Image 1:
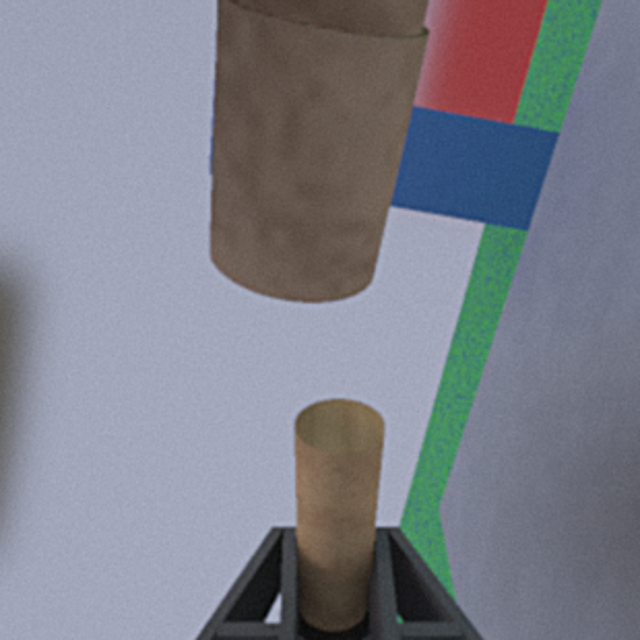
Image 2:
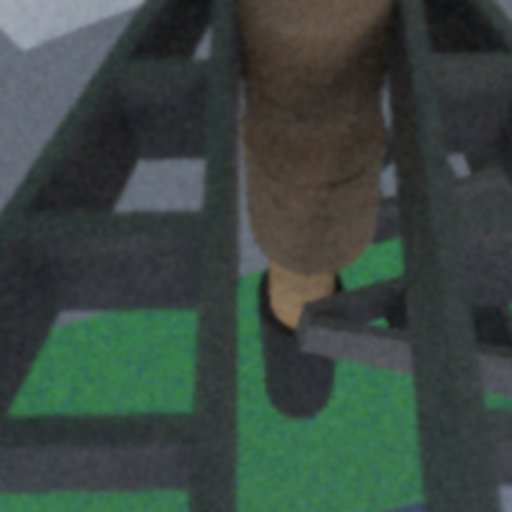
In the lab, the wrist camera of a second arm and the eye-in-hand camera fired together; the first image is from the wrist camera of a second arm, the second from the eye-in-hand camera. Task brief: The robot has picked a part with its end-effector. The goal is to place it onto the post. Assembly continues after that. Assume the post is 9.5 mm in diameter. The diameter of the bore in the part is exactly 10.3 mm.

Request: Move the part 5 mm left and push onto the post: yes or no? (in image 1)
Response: No. That move goes the wrong way. Tilt the part's back end 9° left, pivoting on its leading end. Move the part 5 mm right. Then slide it straight on.

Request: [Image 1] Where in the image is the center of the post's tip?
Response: (339, 424)

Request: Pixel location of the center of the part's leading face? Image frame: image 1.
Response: (292, 263)

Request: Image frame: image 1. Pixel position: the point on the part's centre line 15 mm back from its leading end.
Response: (319, 54)

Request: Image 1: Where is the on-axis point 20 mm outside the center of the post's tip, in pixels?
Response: (347, 227)

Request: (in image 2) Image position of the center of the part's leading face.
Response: (312, 214)

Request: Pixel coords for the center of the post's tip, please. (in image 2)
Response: (303, 226)

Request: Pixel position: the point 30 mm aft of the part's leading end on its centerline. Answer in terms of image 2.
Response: (313, 43)

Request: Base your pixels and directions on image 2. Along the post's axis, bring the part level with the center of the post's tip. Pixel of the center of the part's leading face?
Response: (309, 262)

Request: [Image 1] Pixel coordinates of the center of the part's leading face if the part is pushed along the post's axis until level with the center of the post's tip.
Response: (295, 421)
